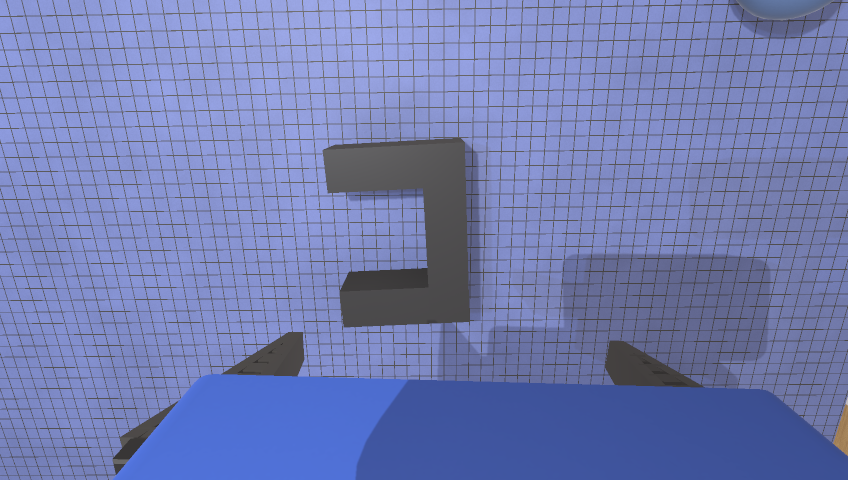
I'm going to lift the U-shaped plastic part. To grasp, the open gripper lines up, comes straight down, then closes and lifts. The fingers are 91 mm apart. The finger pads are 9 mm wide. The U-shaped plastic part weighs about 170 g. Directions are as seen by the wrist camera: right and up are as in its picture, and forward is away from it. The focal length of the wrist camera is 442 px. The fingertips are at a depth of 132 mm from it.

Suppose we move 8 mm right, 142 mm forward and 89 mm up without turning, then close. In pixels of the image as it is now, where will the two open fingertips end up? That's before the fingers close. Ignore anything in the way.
[378, 148] and [525, 151]

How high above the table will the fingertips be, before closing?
9 mm

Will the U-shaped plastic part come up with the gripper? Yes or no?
No

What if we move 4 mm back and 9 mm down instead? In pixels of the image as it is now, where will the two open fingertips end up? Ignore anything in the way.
[300, 381] and [612, 390]

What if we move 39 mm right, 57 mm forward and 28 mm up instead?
[431, 248] and [644, 254]

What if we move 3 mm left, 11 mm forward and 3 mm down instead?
[302, 347] and [582, 355]

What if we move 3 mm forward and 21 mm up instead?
[305, 274] and [603, 282]

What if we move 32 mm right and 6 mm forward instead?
[411, 341] and [703, 349]
